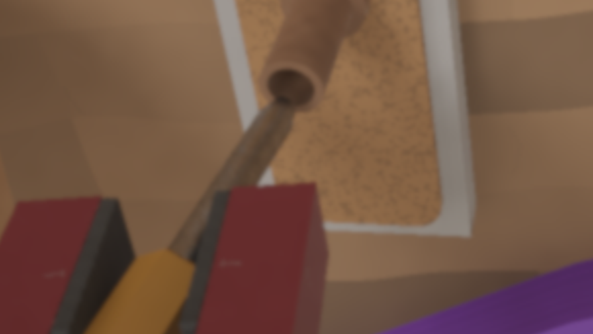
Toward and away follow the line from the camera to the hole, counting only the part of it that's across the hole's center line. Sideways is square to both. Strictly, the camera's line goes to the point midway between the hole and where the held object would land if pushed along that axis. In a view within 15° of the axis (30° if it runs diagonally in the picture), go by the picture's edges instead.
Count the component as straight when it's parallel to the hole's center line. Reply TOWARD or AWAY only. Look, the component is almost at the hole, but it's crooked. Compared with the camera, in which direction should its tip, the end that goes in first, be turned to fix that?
AWAY
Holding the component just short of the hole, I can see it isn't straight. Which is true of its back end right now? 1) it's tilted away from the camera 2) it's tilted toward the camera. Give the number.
1
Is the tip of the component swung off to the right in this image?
Yes.
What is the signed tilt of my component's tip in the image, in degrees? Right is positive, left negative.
9°
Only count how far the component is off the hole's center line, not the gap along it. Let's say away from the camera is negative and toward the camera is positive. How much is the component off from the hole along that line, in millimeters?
-1.3 mm
